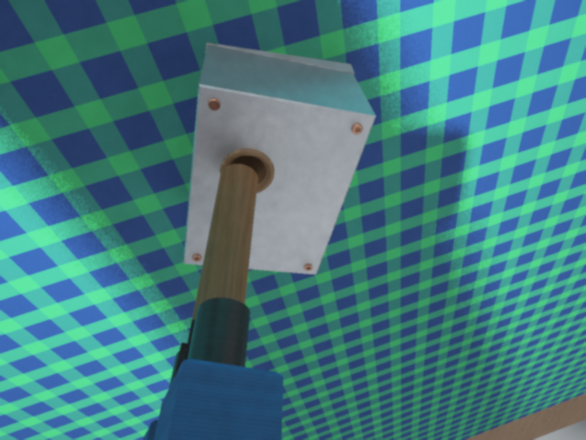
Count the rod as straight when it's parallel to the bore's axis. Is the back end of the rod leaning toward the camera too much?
No

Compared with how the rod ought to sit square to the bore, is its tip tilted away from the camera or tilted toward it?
Toward it

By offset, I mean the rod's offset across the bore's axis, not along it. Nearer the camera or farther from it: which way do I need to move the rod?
Farther from it.

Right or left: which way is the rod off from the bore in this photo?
It's off to the left.

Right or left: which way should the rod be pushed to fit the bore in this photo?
It should be pushed to the right.

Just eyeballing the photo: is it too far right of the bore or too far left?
It's too far left.

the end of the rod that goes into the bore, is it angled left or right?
right
